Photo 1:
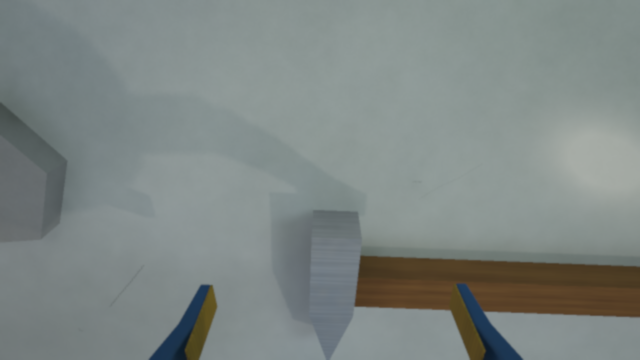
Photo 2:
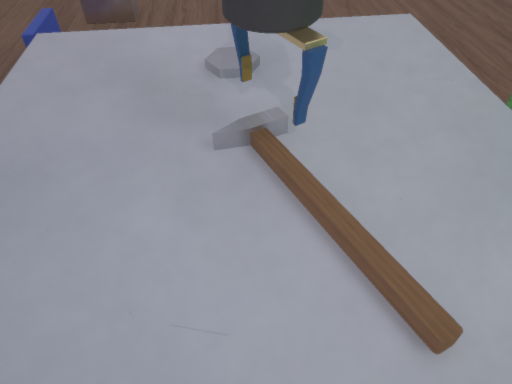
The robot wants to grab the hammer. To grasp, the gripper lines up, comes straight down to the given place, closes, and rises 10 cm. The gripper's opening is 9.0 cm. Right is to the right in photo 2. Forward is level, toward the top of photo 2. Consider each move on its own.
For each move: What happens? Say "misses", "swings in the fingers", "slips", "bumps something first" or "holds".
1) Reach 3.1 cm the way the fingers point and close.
holds
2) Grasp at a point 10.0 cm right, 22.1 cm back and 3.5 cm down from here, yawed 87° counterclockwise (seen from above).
swings in the fingers
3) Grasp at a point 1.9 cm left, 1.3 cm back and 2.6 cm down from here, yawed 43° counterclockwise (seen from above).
holds
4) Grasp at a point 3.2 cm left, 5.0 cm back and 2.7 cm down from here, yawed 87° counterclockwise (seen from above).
holds
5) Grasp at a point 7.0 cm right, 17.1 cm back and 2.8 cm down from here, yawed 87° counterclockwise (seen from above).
swings in the fingers
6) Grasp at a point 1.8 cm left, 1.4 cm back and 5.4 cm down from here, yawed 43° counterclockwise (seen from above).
bumps something first
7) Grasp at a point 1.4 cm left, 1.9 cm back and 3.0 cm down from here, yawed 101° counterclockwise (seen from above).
holds
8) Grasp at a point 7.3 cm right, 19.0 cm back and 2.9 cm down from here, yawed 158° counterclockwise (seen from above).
bumps something first
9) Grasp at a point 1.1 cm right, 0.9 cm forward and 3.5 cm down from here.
holds
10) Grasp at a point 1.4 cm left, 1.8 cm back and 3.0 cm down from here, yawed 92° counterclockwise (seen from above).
holds
